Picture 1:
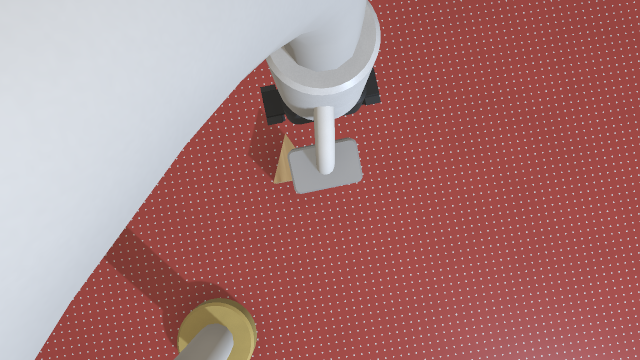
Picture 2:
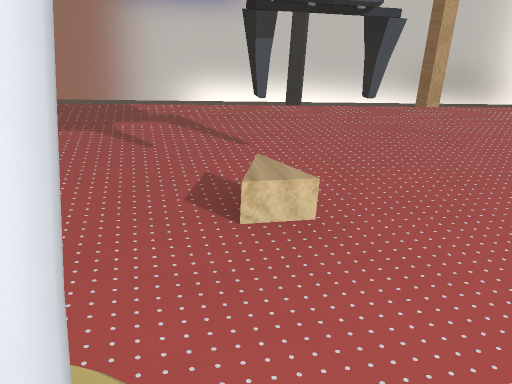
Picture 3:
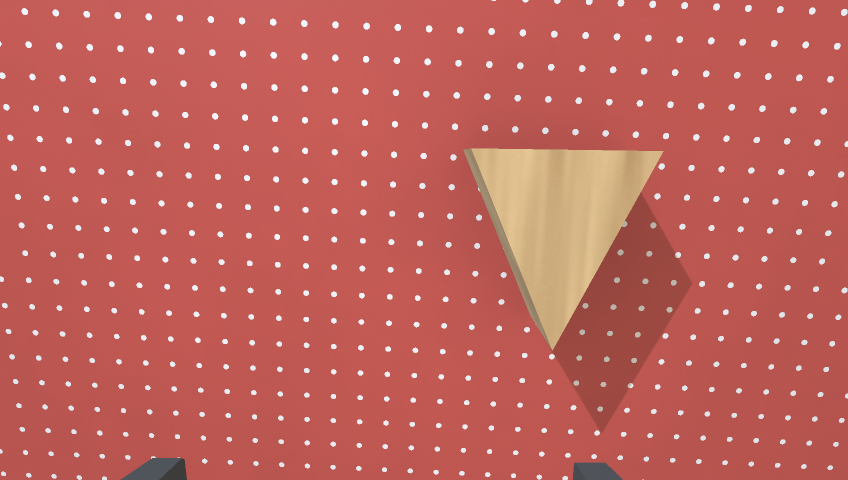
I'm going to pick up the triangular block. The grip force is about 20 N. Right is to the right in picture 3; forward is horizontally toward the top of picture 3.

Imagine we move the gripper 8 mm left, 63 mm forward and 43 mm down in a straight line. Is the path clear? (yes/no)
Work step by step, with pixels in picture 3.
Path of the gripper's tip: (378, 478) to (362, 157)
Height above the table: 64 mm to 21 mm
After 66 mm, a finger hits the triangular block at (529, 205).
Answer: no
